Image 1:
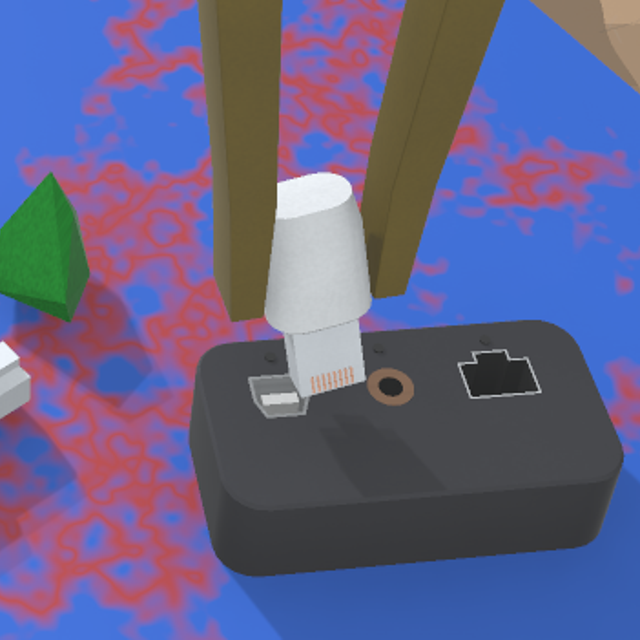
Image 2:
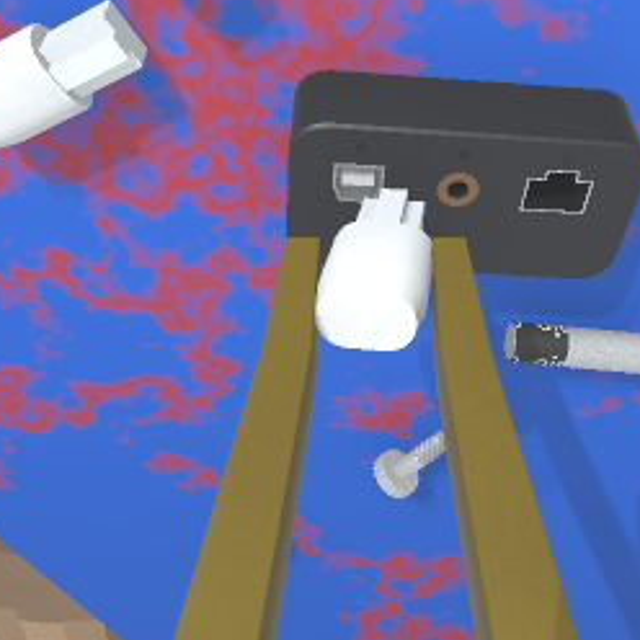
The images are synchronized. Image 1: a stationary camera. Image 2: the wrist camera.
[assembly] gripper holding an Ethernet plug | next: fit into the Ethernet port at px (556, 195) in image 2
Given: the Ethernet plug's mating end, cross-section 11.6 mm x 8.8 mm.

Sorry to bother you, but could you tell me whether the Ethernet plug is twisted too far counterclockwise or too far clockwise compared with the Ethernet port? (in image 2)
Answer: Counterclockwise
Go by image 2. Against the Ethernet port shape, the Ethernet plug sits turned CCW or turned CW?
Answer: CCW
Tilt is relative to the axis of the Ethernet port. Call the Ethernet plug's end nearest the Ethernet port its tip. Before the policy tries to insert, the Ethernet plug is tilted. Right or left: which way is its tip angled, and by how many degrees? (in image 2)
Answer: Right, 6 degrees
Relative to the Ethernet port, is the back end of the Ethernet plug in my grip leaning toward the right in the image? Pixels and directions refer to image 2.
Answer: No
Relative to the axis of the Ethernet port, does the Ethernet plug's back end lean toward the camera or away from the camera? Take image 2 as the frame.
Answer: toward
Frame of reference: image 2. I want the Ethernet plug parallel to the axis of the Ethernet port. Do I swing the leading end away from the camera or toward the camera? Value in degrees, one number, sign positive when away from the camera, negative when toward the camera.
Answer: -15
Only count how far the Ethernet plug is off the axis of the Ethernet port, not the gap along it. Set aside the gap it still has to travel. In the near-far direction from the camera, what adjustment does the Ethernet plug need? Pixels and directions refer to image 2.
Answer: Move it farther from the camera.
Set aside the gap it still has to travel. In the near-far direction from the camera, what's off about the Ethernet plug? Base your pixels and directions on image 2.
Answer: It's too near the camera.
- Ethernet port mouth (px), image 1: [499, 378]
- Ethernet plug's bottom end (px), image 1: [327, 378]
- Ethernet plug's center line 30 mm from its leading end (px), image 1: [308, 236]
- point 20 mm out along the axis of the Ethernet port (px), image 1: [519, 301]
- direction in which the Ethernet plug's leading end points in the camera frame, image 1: [0.17, 0.88, 0.45]
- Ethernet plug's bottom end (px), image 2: [393, 214]
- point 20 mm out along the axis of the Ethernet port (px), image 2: [573, 264]
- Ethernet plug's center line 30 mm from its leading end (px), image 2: [372, 294]
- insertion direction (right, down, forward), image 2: [-0.02, -0.71, 0.71]
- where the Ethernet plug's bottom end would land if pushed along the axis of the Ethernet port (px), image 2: [393, 194]
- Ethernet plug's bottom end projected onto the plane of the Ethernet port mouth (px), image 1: [323, 402]
